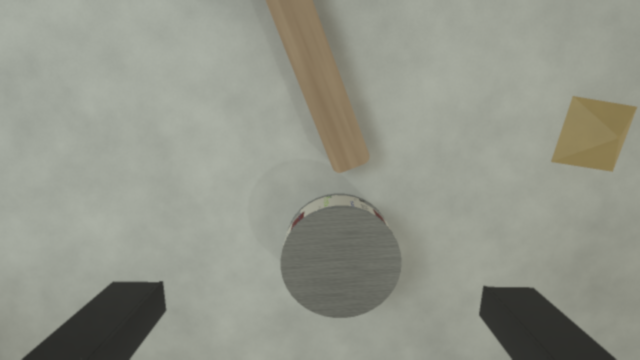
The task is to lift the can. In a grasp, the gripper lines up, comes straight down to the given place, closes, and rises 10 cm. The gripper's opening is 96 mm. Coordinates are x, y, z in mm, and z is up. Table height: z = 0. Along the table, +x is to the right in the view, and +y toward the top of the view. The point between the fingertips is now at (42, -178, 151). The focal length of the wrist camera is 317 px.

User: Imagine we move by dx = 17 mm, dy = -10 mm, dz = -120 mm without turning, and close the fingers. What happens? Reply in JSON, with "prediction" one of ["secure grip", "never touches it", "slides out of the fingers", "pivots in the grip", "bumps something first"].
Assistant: {"prediction": "slides out of the fingers"}
